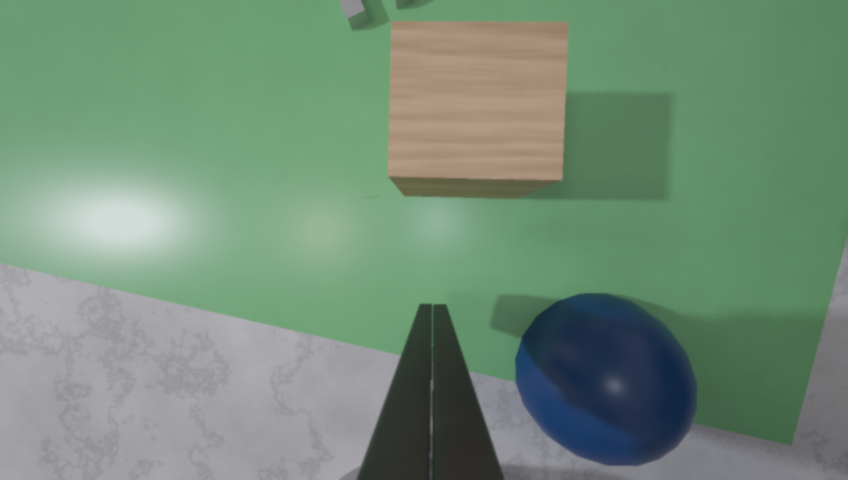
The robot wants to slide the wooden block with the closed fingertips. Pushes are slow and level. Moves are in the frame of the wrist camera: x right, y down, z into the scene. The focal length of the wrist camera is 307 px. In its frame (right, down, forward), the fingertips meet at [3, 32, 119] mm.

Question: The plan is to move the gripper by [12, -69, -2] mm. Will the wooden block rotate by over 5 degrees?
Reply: No

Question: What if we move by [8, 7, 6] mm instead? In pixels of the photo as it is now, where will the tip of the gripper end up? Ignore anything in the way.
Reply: [452, 334]

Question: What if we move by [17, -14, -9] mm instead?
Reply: [481, 289]
